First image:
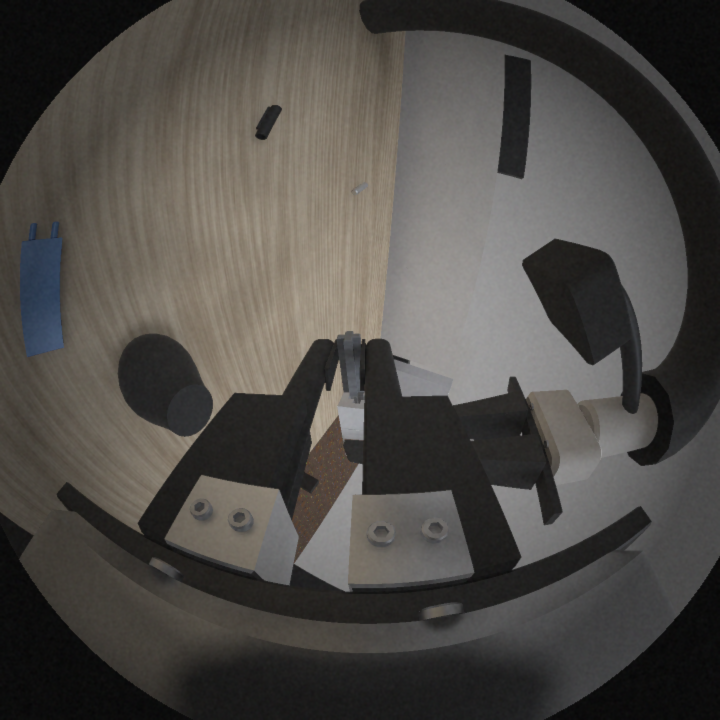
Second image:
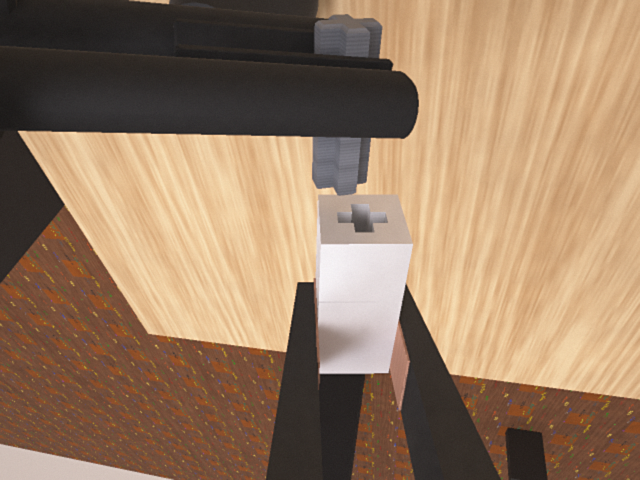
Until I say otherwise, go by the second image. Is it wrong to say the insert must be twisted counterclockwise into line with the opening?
Yes
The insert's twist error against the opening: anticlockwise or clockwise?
The twist error is anticlockwise.
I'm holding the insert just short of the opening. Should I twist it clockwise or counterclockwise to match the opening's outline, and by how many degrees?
Clockwise, 13 degrees.
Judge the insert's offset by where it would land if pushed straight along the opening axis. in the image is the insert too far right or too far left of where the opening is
too far left
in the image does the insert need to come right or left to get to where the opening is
right
